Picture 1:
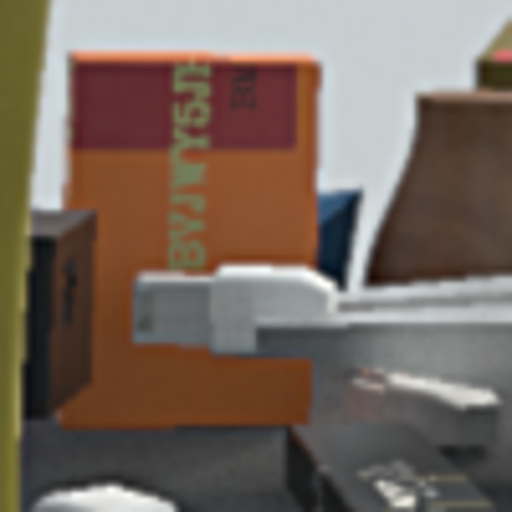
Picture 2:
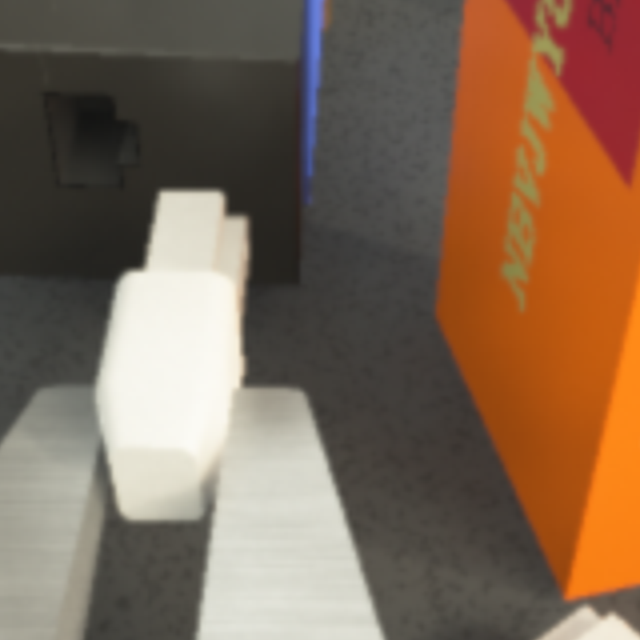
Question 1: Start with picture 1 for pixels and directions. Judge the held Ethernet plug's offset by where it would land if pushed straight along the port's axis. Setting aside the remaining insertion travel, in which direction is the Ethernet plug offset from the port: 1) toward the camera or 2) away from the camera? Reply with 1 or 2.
2

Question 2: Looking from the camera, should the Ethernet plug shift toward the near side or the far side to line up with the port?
Near side

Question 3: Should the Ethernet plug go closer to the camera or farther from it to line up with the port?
Closer

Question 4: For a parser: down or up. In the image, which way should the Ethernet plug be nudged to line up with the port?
up

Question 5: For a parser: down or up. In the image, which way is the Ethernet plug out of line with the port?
down
